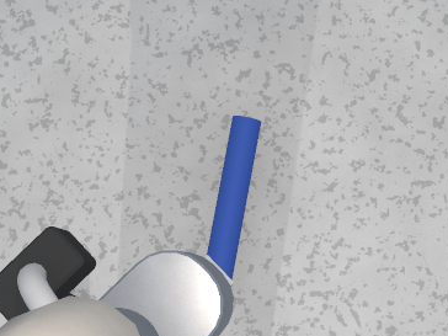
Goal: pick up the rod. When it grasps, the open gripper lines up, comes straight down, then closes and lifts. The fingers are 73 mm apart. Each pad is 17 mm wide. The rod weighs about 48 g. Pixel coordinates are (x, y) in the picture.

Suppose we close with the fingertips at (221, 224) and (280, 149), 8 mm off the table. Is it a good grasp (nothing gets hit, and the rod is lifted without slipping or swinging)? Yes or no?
No
